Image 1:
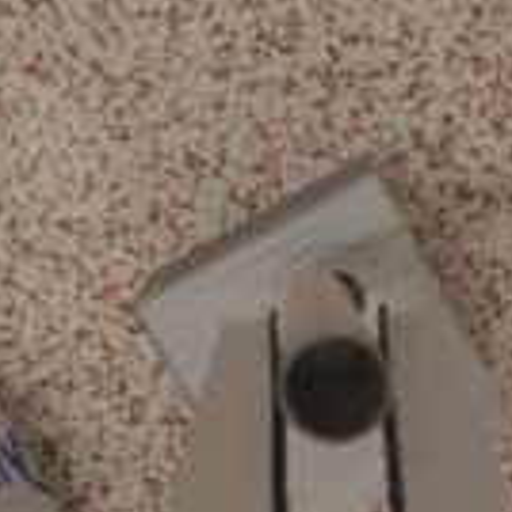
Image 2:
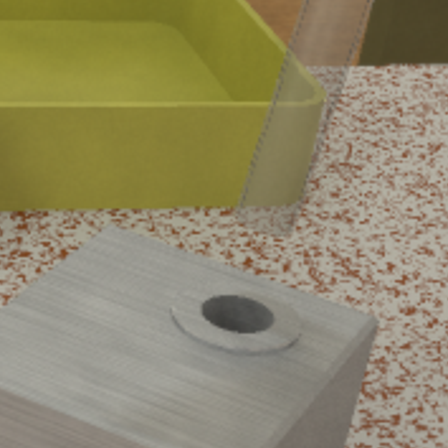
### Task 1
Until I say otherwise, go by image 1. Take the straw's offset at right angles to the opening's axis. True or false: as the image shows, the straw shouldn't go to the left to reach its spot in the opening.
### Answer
True
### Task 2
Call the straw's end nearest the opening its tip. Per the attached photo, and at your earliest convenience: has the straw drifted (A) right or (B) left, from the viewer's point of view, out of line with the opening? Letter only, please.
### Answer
B
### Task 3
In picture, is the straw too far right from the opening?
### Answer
No
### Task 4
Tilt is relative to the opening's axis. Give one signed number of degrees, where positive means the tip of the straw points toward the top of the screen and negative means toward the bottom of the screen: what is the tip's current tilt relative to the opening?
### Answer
-8
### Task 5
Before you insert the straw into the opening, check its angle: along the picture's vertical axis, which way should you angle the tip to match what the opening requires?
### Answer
Up
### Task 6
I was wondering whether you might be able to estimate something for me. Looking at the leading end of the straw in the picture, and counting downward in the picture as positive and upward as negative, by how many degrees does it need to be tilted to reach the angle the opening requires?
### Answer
-8°
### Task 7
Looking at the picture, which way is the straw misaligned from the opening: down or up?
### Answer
Up
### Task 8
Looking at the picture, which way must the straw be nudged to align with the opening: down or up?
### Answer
Down
